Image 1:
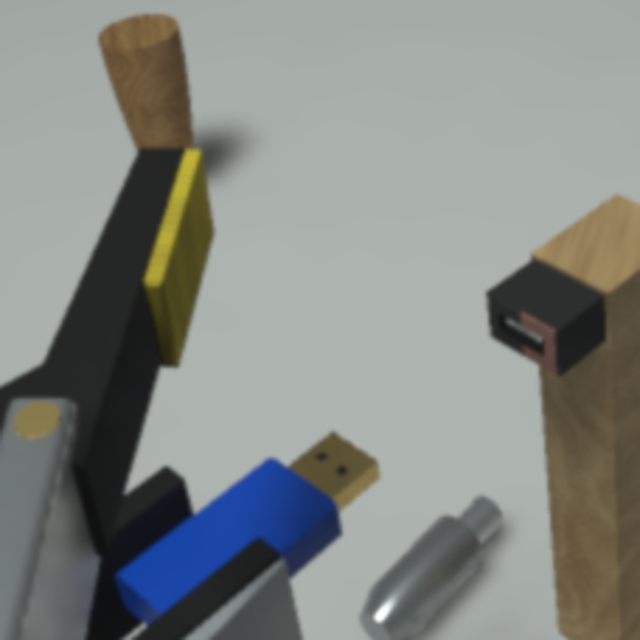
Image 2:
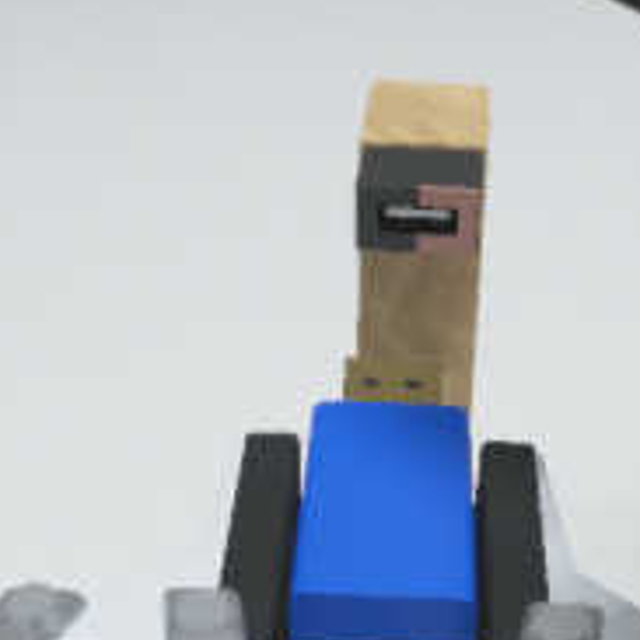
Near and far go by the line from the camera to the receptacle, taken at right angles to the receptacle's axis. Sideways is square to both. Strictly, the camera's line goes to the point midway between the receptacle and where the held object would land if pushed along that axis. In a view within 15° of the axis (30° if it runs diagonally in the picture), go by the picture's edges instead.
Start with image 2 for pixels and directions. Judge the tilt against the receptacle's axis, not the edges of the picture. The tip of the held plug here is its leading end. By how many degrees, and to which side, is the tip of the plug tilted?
2.7° to the left
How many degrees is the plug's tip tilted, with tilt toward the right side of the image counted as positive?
-2.7°
